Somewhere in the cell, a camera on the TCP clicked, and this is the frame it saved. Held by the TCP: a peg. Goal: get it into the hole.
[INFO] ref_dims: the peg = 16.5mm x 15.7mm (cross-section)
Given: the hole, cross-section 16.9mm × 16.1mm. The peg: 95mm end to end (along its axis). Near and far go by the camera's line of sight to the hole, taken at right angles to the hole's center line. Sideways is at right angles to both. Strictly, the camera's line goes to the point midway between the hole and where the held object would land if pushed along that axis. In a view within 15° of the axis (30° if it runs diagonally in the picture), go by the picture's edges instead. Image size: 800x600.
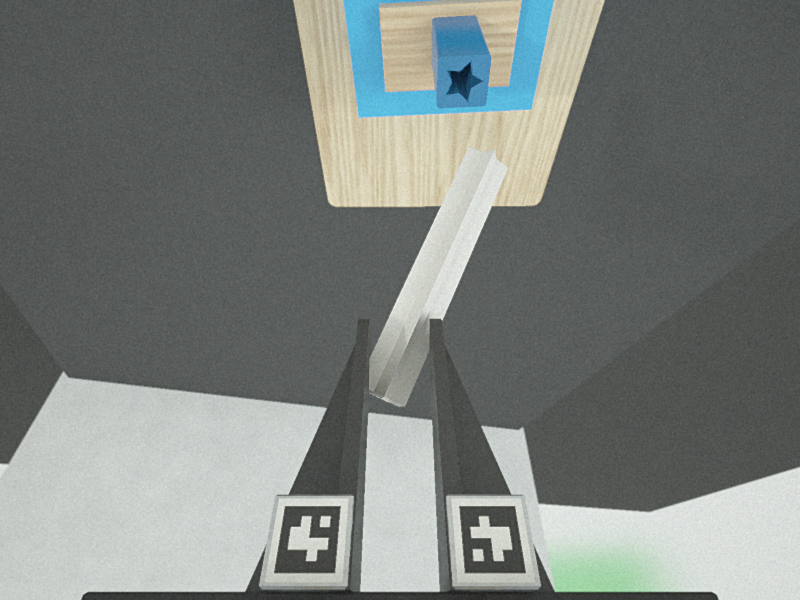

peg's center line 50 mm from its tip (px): (434, 274)
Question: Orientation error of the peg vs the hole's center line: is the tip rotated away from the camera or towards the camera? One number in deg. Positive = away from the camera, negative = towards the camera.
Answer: -14
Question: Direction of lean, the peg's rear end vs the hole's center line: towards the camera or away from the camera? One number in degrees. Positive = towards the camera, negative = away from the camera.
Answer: -14
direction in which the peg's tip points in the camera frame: [0.41, -0.88, 0.24]
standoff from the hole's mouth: 54.8 mm
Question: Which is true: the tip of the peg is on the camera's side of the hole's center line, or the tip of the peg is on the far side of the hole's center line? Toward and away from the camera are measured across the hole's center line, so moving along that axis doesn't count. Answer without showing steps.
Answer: far side
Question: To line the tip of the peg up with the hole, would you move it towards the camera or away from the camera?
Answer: towards
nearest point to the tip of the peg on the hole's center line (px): (477, 148)
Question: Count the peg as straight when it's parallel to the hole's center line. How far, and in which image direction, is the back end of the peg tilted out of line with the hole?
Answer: 31° to the left
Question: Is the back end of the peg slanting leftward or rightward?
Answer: It slants leftward.
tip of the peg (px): (486, 159)
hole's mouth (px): (462, 82)
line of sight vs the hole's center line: 24 deg
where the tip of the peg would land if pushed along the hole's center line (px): (470, 93)
